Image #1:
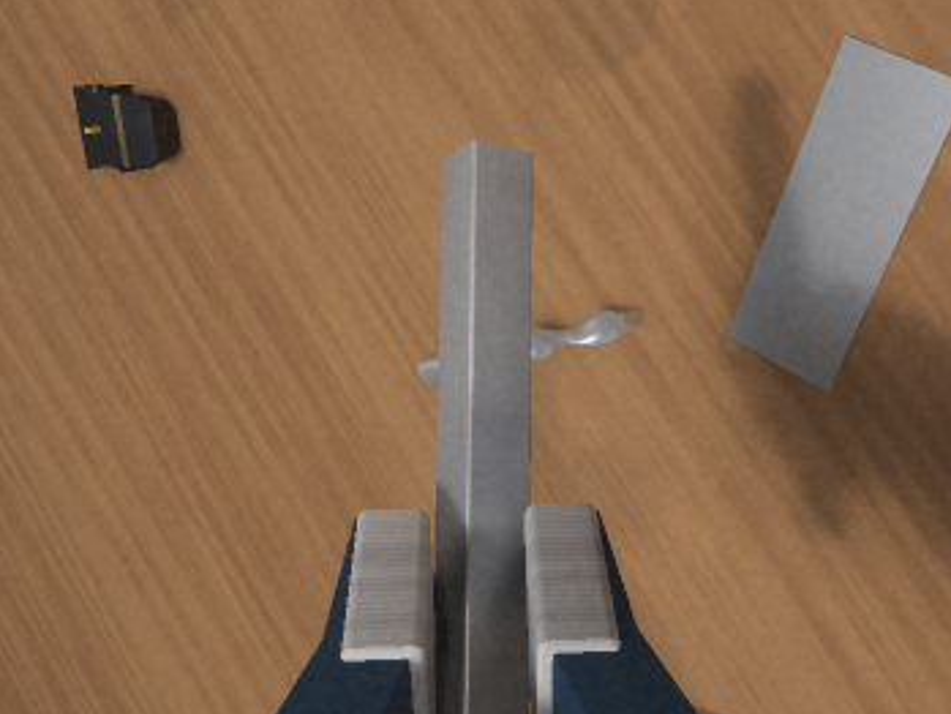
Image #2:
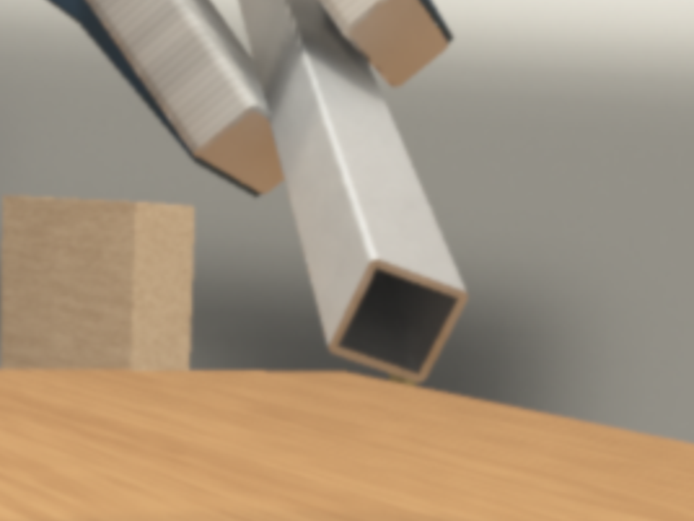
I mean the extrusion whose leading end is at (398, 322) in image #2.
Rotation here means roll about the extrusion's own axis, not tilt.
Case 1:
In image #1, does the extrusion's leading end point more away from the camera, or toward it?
Away
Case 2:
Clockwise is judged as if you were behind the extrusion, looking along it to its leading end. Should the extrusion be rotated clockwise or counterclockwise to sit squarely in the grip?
Counterclockwise
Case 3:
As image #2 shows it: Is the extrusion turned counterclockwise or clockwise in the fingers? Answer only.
Counterclockwise
